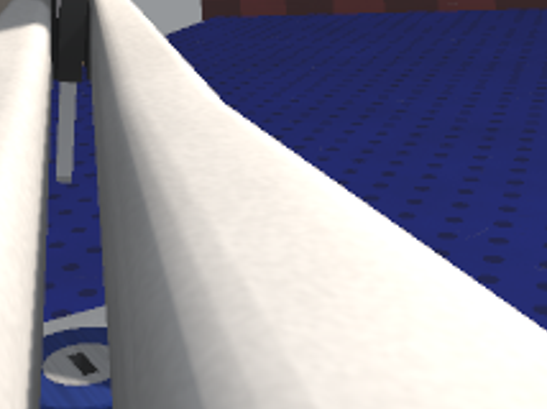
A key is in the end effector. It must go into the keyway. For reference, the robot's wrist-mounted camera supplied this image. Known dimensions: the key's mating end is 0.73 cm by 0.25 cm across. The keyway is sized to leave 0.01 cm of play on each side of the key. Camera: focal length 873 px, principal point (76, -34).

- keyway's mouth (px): (82, 363)
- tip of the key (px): (63, 178)
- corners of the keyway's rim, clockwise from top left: (66, 356), (81, 351), (99, 371), (84, 376)
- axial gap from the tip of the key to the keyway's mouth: 30.9 mm
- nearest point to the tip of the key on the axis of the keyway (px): (65, 179)
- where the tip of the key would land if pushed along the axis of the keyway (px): (81, 361)

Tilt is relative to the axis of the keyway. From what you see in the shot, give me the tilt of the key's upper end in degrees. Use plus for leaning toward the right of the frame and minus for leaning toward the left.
7°

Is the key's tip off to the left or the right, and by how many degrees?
The left, 7°

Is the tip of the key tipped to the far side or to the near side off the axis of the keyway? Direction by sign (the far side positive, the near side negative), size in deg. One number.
19

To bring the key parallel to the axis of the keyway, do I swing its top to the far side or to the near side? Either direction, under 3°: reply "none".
far side

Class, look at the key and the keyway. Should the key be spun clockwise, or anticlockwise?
anticlockwise

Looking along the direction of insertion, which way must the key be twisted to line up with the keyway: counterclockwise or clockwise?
counterclockwise
